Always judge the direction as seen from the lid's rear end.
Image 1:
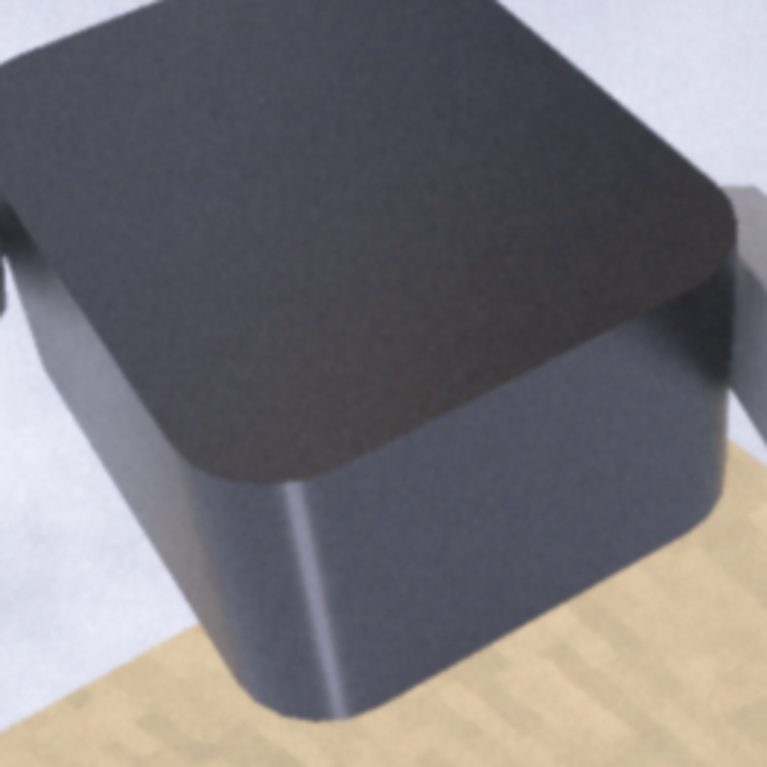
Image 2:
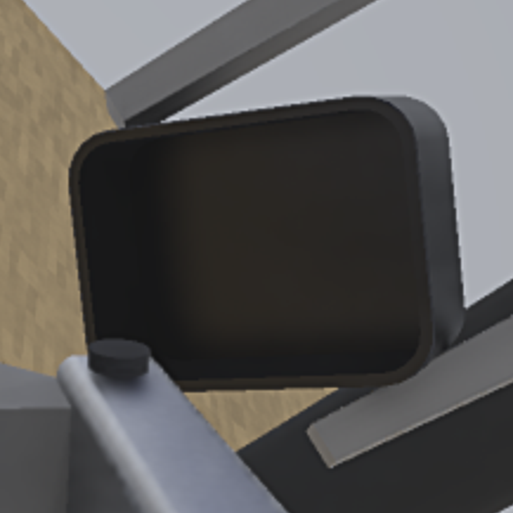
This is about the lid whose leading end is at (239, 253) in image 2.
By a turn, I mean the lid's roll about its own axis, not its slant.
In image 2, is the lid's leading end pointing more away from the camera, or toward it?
toward
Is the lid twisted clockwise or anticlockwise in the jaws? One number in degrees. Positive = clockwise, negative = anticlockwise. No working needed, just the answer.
-29
